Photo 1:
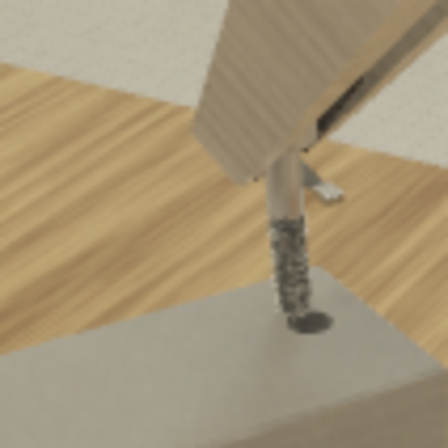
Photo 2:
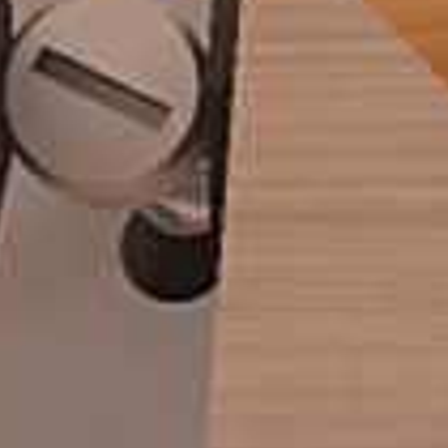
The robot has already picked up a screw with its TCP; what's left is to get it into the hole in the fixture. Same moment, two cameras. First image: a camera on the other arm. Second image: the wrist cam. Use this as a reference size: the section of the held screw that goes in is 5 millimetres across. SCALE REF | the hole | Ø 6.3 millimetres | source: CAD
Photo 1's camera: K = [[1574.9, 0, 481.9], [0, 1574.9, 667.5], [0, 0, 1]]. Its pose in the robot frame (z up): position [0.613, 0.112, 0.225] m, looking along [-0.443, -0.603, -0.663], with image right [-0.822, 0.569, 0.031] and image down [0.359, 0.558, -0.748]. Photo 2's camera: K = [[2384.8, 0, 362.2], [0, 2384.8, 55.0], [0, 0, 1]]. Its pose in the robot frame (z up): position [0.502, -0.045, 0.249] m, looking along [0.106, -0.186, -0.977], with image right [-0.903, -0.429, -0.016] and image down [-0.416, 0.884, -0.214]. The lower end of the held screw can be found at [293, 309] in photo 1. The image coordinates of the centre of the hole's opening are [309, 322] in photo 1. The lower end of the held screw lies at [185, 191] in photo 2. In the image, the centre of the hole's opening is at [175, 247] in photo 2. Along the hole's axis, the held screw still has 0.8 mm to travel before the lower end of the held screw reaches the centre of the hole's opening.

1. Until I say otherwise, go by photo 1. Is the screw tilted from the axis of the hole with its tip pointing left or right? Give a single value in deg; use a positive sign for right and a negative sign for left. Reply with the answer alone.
1
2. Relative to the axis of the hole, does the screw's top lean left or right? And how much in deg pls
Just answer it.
1° left
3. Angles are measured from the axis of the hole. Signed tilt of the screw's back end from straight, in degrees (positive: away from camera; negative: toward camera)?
-2°
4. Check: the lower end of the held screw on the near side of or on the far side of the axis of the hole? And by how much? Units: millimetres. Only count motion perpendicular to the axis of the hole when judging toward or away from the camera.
2.2 mm to the far side
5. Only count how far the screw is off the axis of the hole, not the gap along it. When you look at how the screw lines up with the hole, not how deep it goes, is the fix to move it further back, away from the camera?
No
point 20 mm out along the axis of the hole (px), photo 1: [303, 181]
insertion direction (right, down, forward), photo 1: [-0.03, 0.75, 0.66]
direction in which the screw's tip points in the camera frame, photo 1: [-0.01, 0.73, 0.69]
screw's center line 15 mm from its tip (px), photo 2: [147, 145]
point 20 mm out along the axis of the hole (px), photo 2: [136, 190]
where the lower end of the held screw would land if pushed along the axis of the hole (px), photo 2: [186, 194]
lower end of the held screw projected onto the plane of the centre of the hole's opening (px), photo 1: [293, 314]
